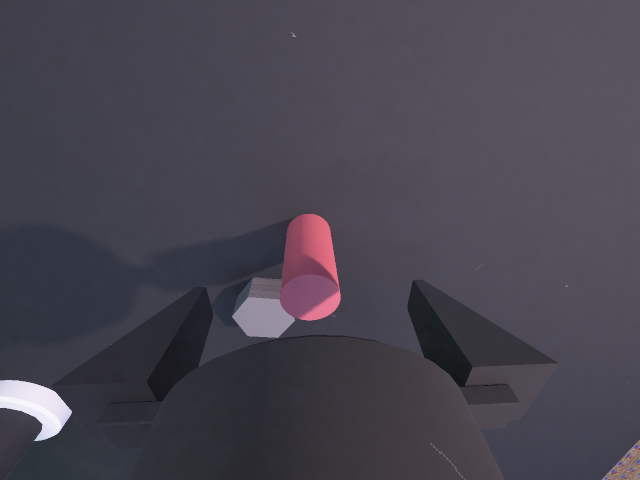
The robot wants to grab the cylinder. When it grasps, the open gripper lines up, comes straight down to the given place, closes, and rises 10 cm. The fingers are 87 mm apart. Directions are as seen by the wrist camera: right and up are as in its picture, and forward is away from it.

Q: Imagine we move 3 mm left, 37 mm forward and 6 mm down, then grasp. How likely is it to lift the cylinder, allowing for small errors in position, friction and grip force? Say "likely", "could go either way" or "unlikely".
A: could go either way

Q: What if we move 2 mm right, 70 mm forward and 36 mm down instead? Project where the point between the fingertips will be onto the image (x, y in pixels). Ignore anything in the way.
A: (316, 328)

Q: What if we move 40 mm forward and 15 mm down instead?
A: (313, 310)

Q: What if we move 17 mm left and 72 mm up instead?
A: (270, 132)

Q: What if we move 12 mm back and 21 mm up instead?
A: (310, 250)
